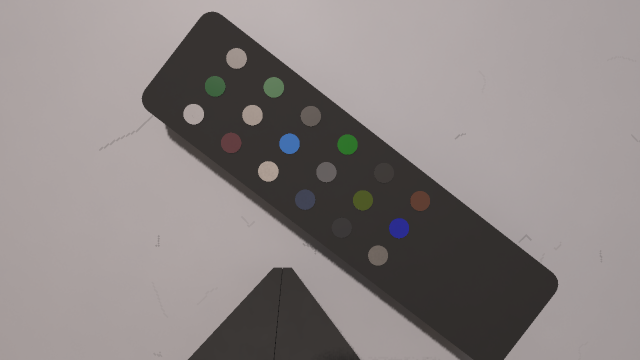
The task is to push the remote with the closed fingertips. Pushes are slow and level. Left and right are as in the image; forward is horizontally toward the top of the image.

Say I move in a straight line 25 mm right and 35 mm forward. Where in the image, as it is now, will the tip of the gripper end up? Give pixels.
(349, 191)

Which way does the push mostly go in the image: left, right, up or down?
up

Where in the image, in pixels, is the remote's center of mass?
(351, 192)

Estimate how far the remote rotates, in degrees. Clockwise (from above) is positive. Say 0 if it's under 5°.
0

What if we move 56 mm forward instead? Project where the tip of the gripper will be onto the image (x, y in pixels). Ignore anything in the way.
(283, 133)
